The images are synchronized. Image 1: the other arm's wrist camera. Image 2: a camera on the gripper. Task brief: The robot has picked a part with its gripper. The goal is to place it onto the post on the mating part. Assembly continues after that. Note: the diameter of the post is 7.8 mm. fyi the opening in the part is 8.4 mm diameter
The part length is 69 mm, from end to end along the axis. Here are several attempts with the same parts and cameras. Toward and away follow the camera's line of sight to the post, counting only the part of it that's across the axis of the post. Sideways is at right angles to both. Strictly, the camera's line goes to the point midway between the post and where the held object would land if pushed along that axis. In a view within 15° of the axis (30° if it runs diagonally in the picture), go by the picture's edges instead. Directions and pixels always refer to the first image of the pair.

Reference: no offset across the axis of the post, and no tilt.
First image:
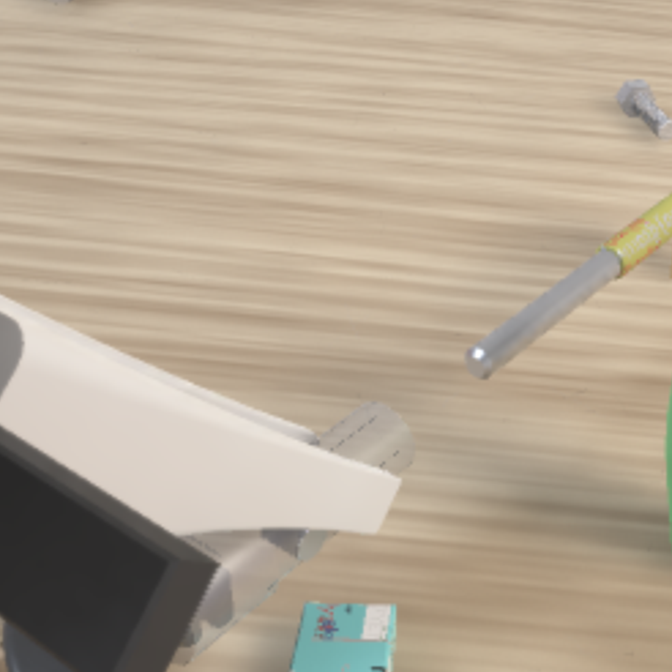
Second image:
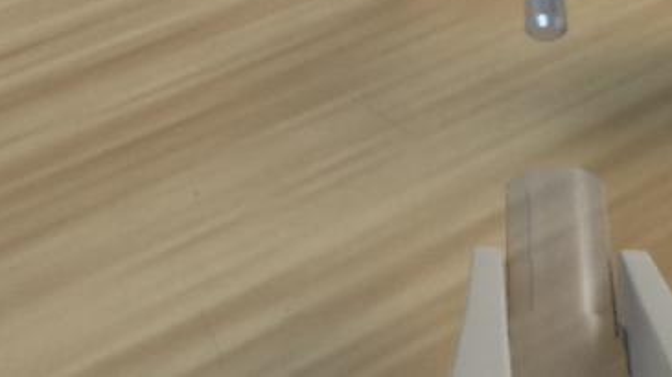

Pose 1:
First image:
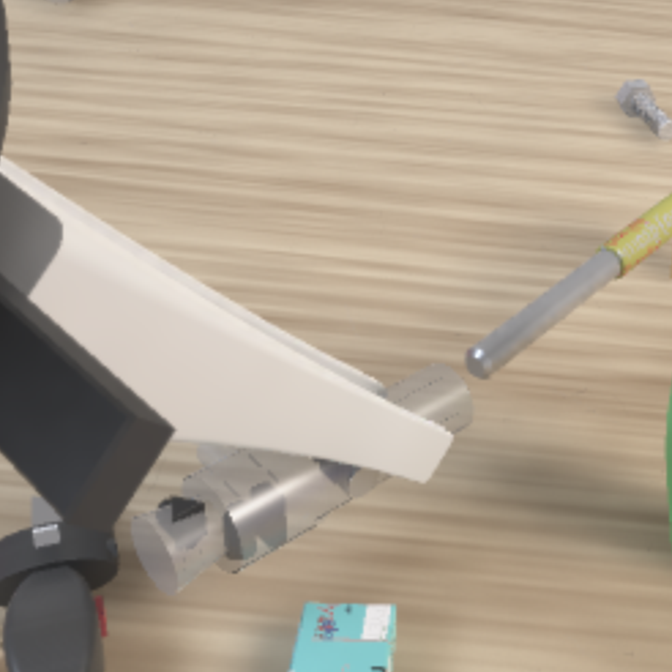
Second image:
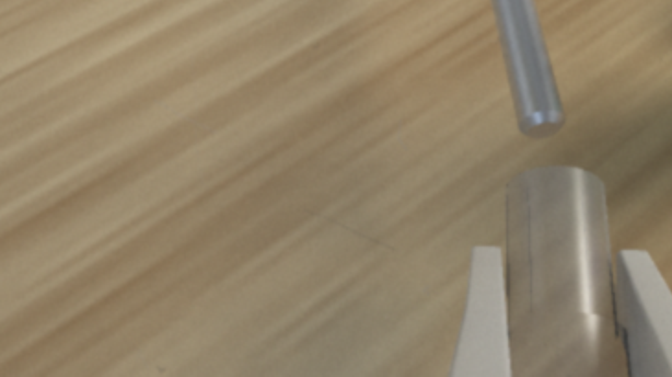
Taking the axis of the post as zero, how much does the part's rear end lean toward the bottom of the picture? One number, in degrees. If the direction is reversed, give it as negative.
-8.1
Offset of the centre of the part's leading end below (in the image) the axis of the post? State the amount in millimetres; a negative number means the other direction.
1.6
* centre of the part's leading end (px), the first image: (450, 395)
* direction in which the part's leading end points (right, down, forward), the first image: [0.67, -0.32, 0.67]
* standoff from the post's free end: 8.6 mm

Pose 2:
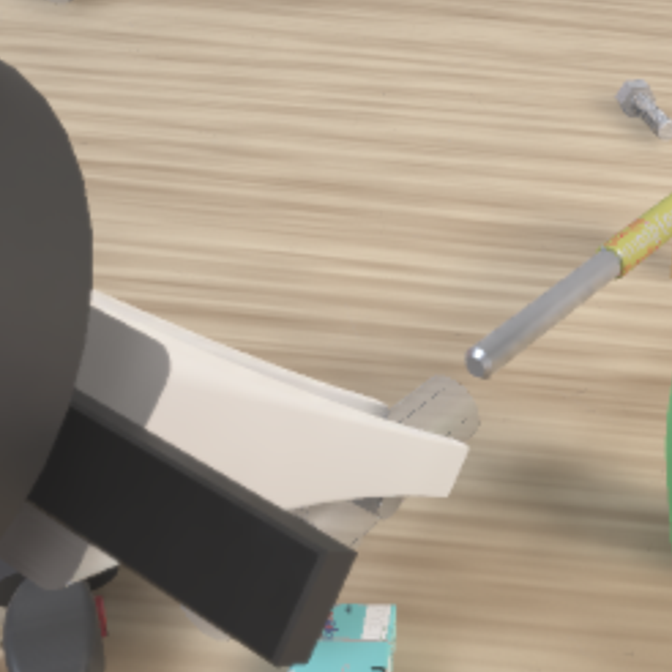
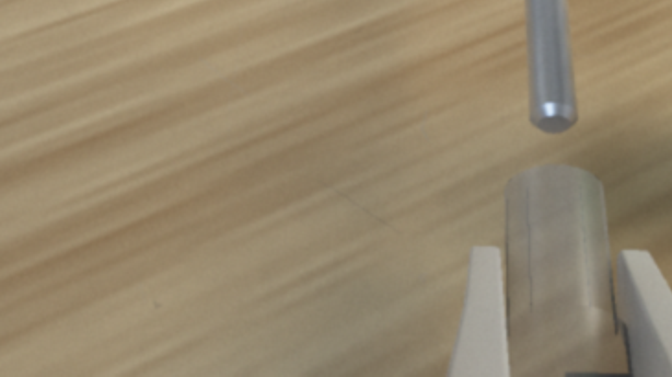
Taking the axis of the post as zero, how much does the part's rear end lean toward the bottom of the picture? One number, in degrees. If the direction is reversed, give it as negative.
0.0
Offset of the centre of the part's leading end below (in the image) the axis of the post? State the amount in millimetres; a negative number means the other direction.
3.7
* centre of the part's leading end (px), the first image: (451, 406)
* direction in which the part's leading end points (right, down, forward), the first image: [0.53, -0.38, 0.75]
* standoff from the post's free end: 7.8 mm

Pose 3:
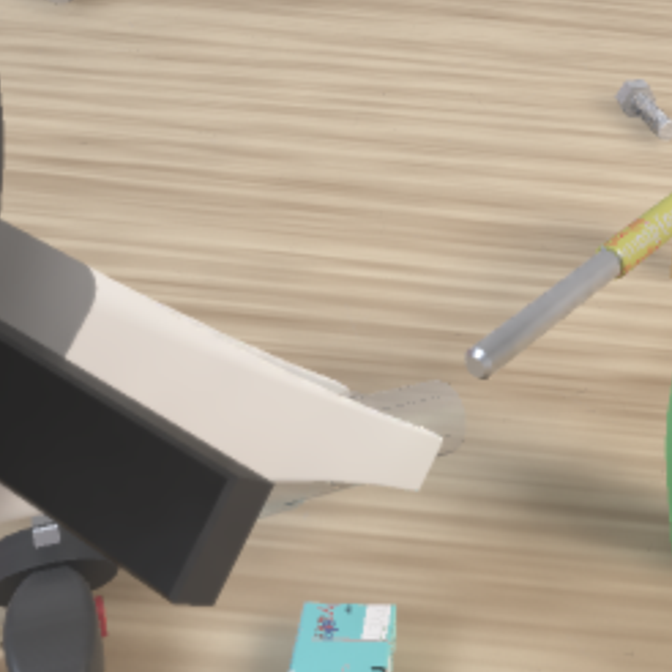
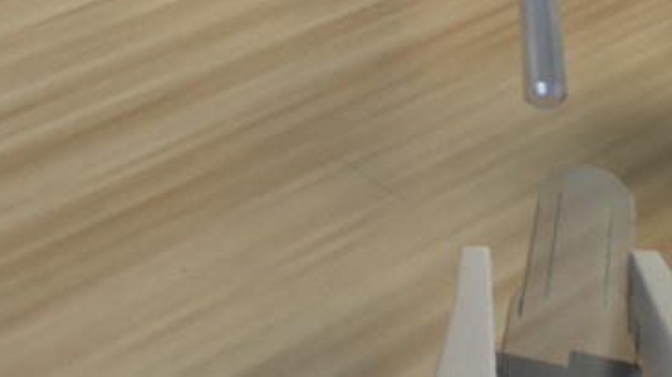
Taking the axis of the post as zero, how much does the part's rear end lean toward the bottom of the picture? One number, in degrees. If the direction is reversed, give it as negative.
-18.9
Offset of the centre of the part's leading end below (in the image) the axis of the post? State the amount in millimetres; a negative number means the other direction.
4.1
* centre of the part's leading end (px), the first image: (441, 416)
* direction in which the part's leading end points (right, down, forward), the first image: [0.65, -0.06, 0.75]
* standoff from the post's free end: 18.0 mm

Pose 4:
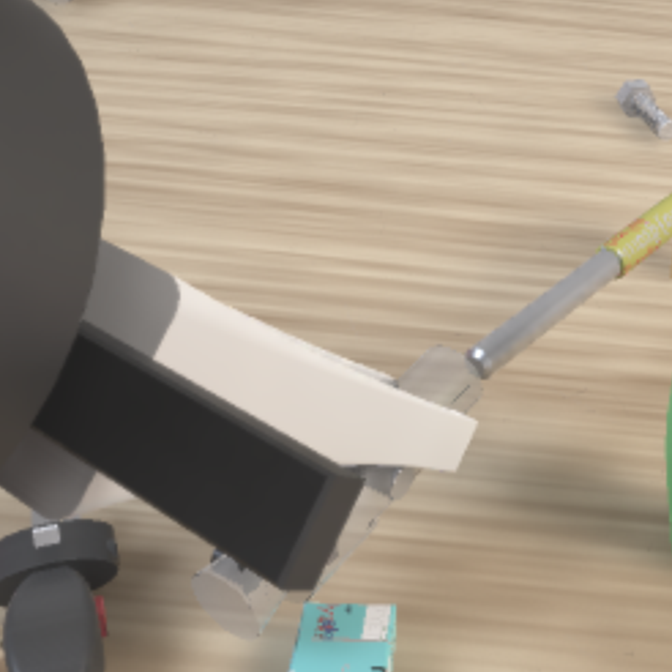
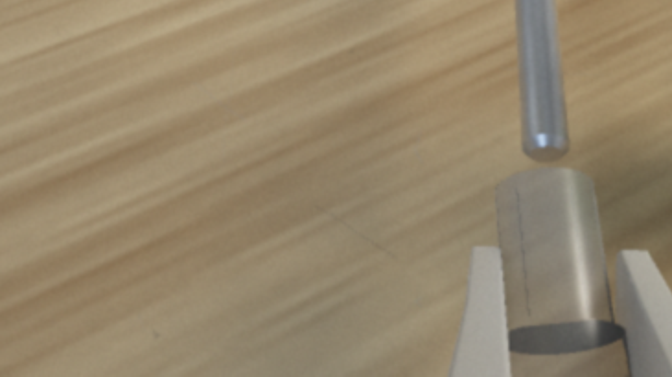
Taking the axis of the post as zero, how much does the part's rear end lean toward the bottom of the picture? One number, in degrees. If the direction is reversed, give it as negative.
6.6
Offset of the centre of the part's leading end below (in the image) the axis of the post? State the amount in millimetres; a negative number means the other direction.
-1.4
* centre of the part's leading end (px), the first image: (453, 374)
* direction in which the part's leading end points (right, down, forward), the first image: [0.49, -0.49, 0.72]
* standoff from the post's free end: 6.2 mm
